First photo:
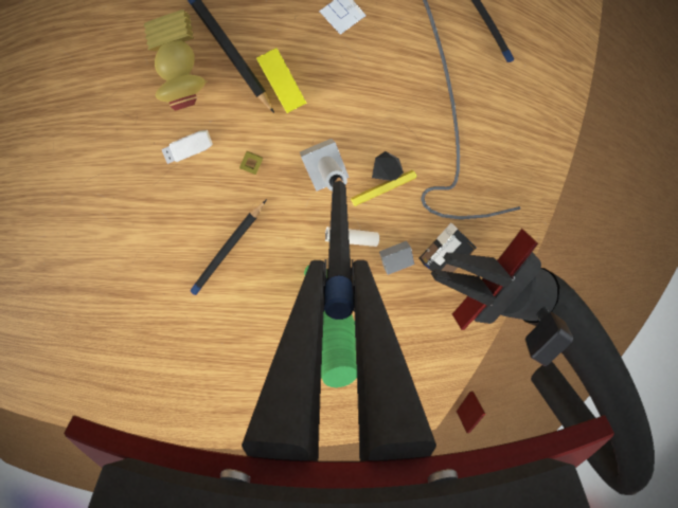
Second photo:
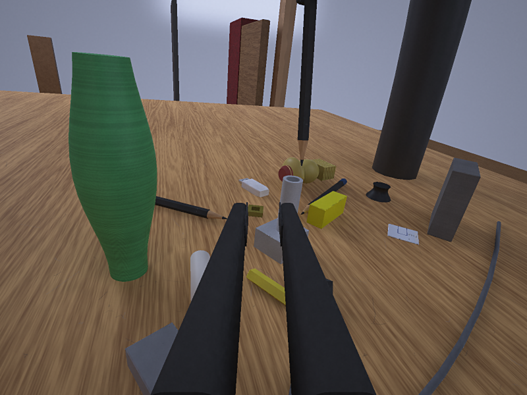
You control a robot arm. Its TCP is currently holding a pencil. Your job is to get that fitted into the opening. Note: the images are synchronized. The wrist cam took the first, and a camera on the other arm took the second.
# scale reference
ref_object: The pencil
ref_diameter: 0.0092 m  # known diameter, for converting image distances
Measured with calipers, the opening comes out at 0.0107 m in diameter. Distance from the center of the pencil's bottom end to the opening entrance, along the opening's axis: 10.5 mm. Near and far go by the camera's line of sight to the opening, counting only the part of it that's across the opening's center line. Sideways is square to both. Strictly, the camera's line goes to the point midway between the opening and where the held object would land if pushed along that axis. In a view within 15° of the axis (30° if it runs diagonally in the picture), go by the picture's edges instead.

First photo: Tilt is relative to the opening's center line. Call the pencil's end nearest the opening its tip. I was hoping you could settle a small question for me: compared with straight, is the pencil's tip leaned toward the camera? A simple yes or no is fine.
No
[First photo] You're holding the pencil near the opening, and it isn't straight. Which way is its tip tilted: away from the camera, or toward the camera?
away
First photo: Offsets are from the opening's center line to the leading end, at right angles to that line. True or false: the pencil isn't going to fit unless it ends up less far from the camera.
False
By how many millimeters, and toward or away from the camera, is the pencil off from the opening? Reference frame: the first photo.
5.3 mm toward the camera.
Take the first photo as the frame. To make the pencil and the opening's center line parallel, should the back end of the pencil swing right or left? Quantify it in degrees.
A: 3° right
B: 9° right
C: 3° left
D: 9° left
B
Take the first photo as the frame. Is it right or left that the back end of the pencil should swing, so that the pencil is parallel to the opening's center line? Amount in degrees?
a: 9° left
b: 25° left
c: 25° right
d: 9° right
d
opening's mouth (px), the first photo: (336, 181)
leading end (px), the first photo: (339, 177)
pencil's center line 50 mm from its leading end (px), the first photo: (339, 205)
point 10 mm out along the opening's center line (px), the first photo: (338, 185)
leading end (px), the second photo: (301, 165)
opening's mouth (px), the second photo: (293, 179)
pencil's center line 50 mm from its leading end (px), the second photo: (305, 97)
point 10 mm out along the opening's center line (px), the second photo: (294, 167)
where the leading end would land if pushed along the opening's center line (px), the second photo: (299, 178)
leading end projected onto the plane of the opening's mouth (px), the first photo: (336, 173)
